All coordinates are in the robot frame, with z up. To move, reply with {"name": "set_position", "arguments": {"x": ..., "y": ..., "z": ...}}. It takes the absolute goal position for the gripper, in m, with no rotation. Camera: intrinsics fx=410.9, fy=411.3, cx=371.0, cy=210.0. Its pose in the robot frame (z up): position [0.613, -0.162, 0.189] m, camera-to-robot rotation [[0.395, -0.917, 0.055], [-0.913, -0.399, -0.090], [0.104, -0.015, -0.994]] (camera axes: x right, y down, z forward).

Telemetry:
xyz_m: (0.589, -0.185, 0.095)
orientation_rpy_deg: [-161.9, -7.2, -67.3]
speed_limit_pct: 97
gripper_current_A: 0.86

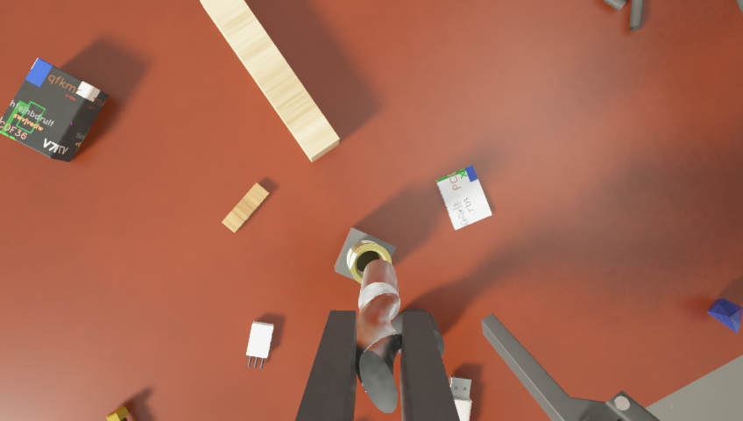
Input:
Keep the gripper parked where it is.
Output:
{"name": "set_position", "arguments": {"x": 0.589, "y": -0.185, "z": 0.095}}
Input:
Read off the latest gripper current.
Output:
0.86 A
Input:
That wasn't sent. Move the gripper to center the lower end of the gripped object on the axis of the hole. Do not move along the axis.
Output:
{"name": "set_position", "arguments": {"x": 0.589, "y": -0.184, "z": 0.095}}
